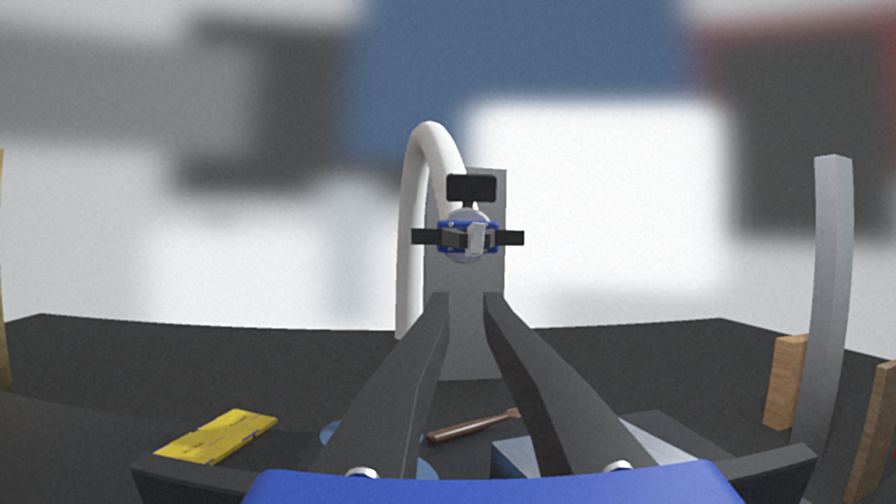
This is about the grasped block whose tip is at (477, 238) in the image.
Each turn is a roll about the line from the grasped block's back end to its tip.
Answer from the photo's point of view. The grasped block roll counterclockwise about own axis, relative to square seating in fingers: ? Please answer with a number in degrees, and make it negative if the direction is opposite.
-4.6

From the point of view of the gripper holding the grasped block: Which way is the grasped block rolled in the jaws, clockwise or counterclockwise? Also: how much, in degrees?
Counterclockwise, 4.6°

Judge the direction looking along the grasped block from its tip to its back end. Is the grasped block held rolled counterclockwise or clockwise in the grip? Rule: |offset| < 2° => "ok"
Clockwise
